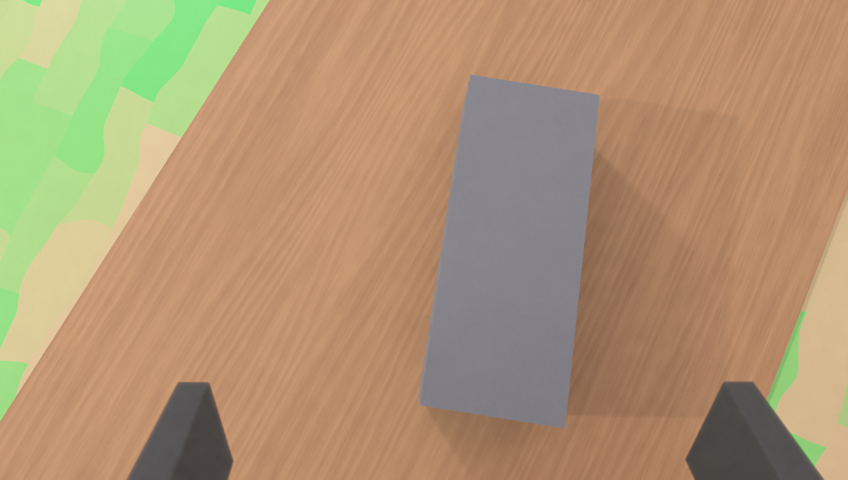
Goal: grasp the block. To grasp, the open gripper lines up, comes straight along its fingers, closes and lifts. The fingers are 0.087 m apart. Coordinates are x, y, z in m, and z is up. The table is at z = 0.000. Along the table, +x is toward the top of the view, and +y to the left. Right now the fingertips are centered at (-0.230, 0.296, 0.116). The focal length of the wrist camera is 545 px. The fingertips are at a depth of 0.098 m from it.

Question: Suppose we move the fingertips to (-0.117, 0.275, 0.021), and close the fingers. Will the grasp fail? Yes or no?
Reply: No
